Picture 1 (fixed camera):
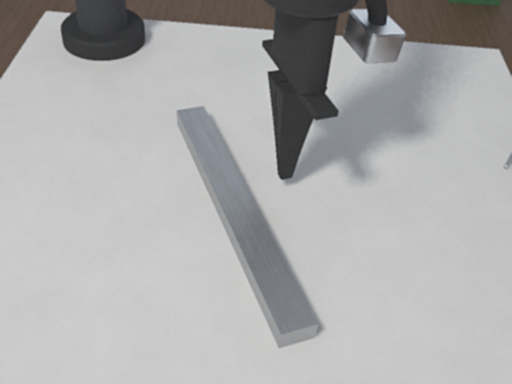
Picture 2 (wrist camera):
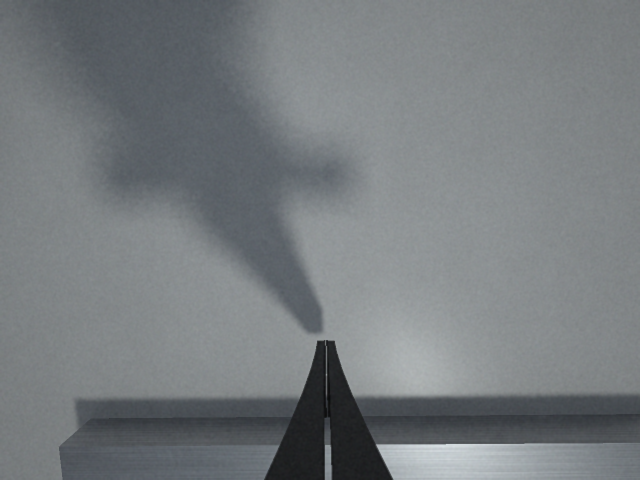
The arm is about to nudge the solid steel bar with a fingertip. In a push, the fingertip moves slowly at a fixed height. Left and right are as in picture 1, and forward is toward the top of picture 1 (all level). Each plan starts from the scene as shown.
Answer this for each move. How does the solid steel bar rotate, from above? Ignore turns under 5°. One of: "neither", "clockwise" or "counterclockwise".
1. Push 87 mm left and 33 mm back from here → counterclockwise
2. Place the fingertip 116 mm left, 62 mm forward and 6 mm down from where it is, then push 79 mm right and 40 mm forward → clockwise
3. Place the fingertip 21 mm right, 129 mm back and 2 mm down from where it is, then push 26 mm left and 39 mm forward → neither
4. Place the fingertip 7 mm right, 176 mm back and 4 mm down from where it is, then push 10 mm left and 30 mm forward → neither
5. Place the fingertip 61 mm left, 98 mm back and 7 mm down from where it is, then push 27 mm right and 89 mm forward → neither
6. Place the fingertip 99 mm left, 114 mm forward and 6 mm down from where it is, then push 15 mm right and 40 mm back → neither
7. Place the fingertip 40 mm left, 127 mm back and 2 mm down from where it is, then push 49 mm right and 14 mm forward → counterclockwise
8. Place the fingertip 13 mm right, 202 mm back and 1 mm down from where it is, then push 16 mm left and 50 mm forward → neither
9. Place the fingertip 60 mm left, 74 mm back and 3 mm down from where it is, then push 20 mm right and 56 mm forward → neither
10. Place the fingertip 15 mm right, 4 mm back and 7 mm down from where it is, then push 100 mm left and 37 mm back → counterclockwise
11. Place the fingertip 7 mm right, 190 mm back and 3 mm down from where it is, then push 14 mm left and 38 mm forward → neither
